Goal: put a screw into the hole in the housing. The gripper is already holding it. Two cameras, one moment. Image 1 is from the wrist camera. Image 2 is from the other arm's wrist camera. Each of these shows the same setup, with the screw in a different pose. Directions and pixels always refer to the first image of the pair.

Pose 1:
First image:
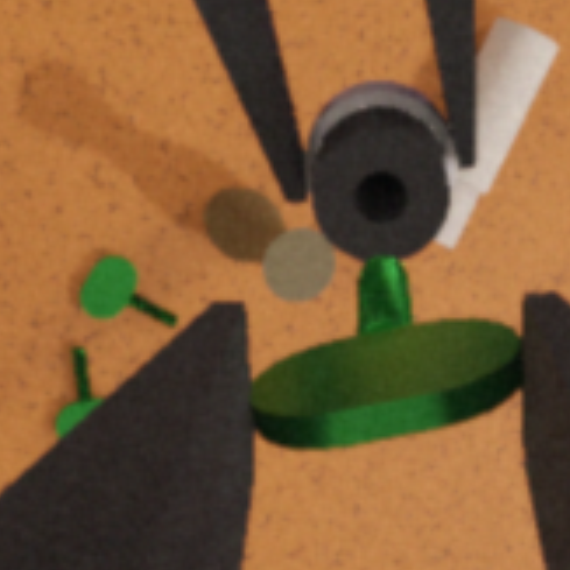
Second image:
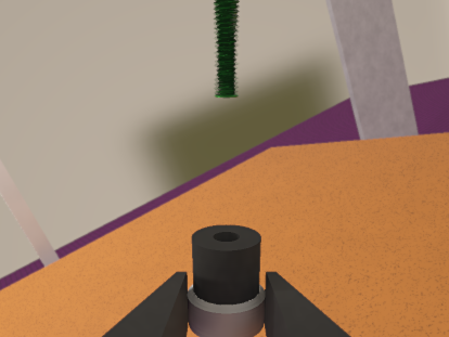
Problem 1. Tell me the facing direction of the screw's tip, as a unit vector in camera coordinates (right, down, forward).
[0.00, -0.28, 0.96]

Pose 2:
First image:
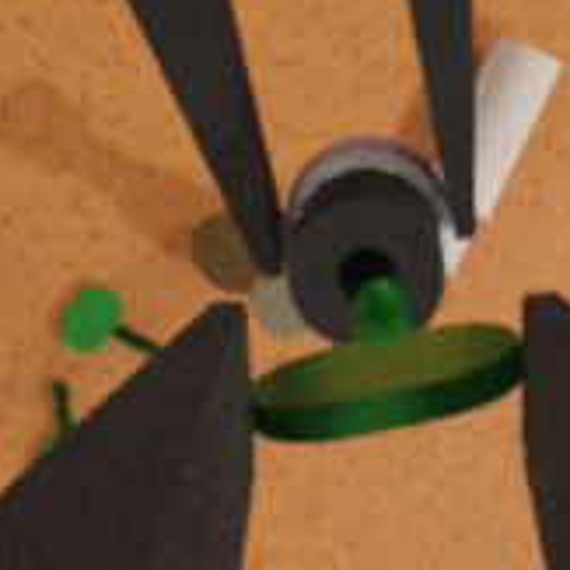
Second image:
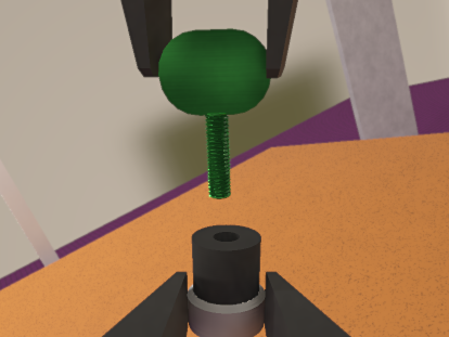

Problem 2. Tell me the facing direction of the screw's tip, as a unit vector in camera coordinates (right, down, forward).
[0.00, -0.19, 0.98]

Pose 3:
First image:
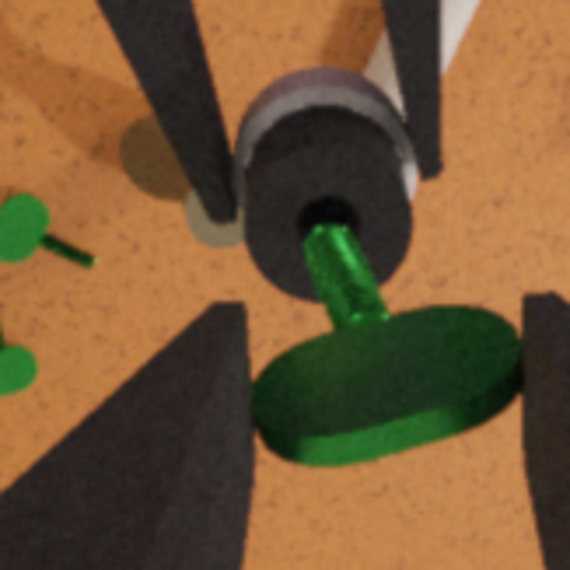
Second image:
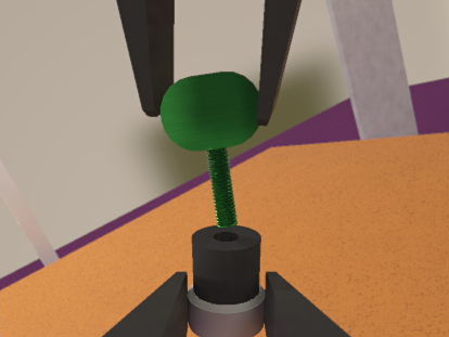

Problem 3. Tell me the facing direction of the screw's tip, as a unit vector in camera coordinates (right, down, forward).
[-0.20, -0.40, 0.89]
